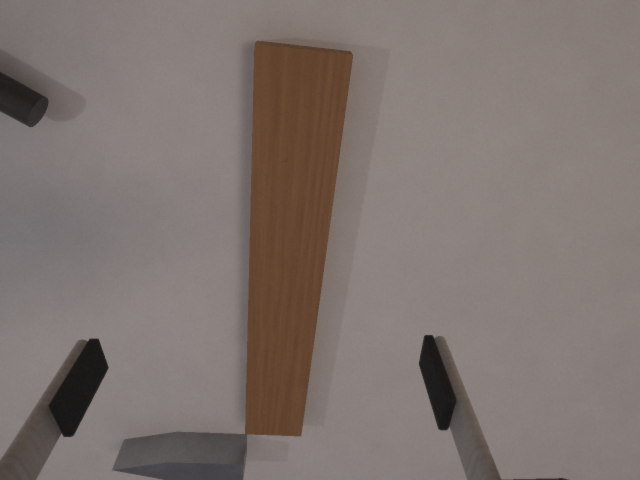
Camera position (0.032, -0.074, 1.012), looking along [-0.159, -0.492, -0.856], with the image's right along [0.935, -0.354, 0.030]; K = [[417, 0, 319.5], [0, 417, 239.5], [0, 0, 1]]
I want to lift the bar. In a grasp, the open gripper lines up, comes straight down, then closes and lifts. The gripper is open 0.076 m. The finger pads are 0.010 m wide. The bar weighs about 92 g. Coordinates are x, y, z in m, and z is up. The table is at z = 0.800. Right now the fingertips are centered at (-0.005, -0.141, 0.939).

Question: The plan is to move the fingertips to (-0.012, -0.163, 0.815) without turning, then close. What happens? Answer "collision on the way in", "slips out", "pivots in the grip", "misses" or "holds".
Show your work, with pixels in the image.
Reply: Open fingertips: (217, 207) and (362, 207)
Their height above the table: 0.015 m
Way in: clear.
Between the pads: nothing. They close 0.003 m short of it.
Answer: misses

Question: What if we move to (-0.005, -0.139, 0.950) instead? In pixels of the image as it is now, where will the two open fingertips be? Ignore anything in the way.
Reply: (80, 384) and (430, 379)

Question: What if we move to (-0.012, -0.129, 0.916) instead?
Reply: (94, 267) and (368, 266)

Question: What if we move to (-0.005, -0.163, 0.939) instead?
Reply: (156, 409) and (440, 404)
